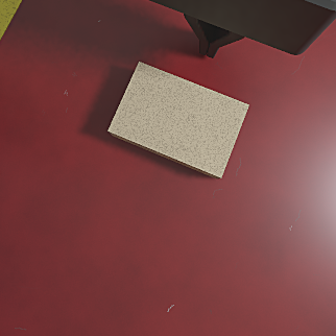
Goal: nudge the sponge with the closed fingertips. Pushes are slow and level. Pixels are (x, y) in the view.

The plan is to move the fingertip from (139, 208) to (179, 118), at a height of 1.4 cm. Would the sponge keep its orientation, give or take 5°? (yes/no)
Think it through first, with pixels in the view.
In the view, it goes mostly up.
The center of mass is at (178, 121).
The push's line passes through the center of mass.
Pushing up, through the center of mass, slides it with almost no turn.
Answer: yes
